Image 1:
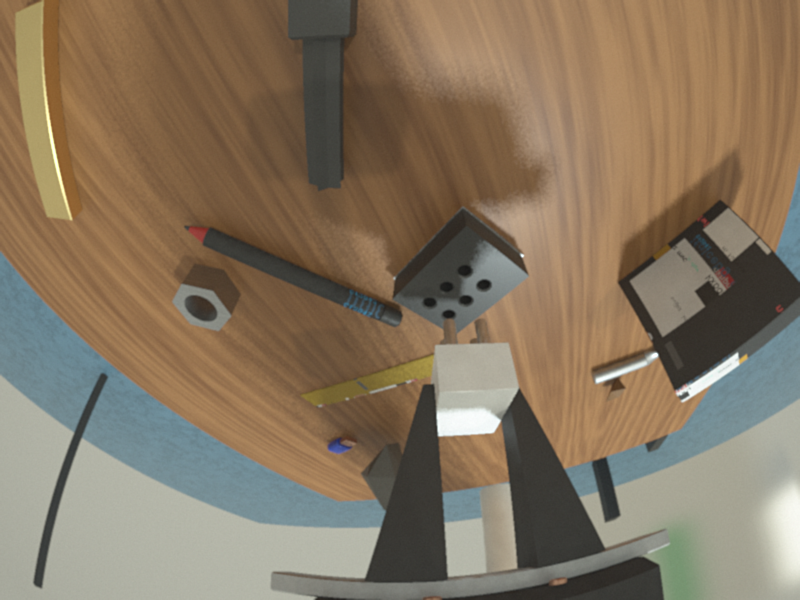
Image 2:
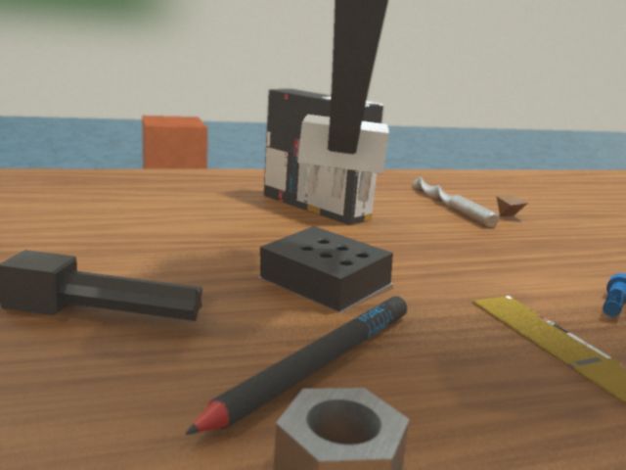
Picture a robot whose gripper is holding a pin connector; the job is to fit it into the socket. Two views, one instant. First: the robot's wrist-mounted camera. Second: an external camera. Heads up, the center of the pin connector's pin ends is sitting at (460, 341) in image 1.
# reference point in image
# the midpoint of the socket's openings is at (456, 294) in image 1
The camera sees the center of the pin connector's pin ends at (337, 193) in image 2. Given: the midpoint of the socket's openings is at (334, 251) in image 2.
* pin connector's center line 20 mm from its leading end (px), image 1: (466, 385)
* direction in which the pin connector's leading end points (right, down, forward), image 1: [-0.02, -0.74, 0.68]
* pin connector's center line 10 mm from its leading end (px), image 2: (339, 172)
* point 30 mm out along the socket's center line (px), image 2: (336, 190)
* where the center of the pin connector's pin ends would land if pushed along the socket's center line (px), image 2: (335, 250)
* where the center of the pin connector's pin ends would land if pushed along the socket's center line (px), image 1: (456, 295)
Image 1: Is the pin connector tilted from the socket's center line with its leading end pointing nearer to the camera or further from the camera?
nearer
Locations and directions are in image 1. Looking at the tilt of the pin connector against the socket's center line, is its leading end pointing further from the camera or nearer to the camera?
nearer
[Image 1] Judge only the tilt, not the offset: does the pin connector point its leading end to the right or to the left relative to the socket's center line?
left
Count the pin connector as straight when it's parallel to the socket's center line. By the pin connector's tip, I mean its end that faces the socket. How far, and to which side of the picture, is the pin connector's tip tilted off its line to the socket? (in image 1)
3° to the left
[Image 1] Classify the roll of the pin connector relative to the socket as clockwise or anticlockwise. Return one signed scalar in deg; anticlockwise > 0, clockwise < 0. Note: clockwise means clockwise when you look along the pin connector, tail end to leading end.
37
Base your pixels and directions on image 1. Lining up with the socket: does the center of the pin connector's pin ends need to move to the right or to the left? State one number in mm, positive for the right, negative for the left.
-0.2
